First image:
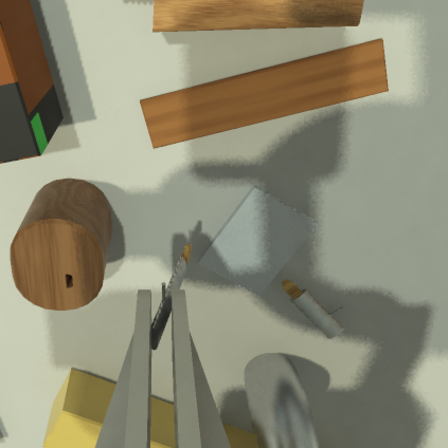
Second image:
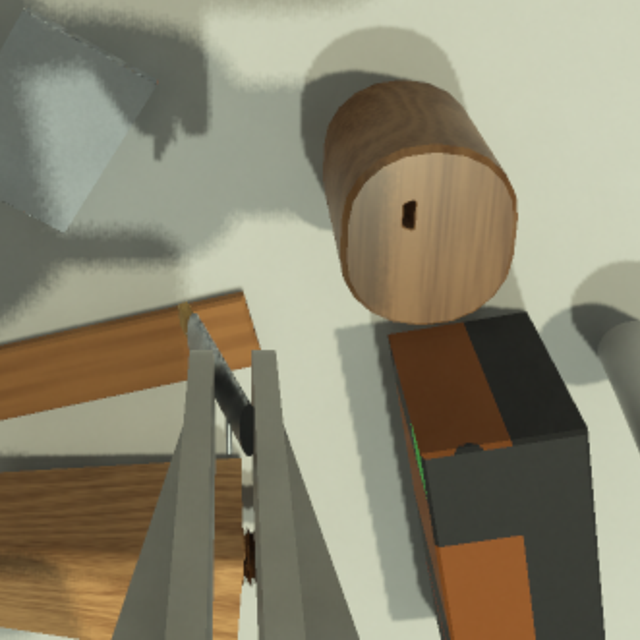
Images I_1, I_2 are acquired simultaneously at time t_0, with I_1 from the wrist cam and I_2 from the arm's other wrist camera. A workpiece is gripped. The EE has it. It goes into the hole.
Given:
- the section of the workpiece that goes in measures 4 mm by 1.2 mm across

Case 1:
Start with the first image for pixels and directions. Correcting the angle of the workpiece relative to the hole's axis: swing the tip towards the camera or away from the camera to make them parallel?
away
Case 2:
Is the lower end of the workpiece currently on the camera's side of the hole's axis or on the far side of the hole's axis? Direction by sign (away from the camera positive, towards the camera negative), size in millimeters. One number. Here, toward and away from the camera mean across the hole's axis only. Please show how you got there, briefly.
The first image: tip at x=189, y=246, hole at x=69, y=281
The second image: tip at x=180, y=309, hole at x=409, y=215
Let g be the gap along the axis, d the offset away from the first image's camera, and s the offset to the right in the first image
s ≈ 30.4 mm
In the first image it looks -14.8 mm out along the axis: 0.62 g + 0.77 d - 0.14 s = -14.8
In the second image it looks 1.9 mm out along the axis: 0.53 g - 0.75 d - 0.4 s = 1.9
Solving: g = 3.3 mm, d = -16.4 mm
So: -16.4
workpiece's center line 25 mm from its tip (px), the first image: x=159, y=323
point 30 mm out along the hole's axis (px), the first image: x=44, y=371
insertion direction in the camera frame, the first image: [0.01, -0.34, 0.94]
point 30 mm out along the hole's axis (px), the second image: x=463, y=357
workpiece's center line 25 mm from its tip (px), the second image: x=237, y=409
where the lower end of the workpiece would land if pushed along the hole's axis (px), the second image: x=181, y=295
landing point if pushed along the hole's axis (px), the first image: x=189, y=239
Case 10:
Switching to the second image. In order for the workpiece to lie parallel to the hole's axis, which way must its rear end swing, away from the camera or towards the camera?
away
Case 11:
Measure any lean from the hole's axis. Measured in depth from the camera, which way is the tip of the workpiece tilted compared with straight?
Away from the camera
